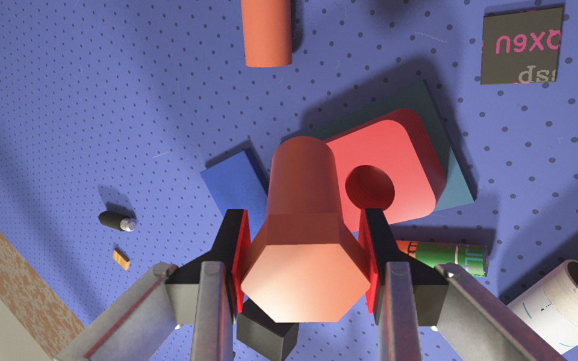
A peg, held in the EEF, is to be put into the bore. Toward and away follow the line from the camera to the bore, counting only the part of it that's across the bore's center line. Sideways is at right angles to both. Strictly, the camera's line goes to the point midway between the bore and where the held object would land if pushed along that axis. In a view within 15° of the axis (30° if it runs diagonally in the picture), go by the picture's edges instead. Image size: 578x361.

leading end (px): (303, 164)
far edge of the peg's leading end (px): (285, 184)
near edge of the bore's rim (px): (387, 175)
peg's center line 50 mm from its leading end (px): (304, 237)
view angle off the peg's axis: 32 degrees
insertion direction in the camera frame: [0.53, -0.36, 0.77]
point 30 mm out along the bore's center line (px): (347, 211)
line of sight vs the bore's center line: 32 degrees
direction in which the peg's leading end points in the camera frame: [0.03, -0.56, 0.83]
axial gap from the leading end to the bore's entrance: 47 mm
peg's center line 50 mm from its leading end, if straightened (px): (236, 209)
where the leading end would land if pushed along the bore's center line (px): (345, 136)
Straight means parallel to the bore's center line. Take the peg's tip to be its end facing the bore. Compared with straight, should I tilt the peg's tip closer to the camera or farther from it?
Closer to the camera.
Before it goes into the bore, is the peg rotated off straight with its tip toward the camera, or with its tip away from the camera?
It's rotated with its tip away from the camera.
